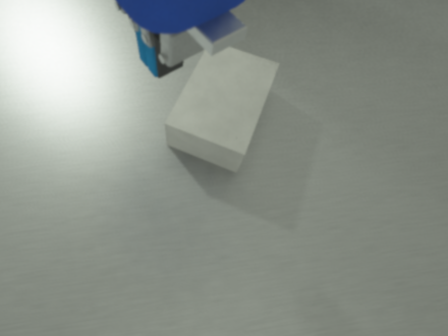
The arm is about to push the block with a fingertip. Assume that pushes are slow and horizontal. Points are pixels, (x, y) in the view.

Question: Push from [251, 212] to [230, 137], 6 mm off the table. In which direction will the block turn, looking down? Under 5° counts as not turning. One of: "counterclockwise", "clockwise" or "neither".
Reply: neither
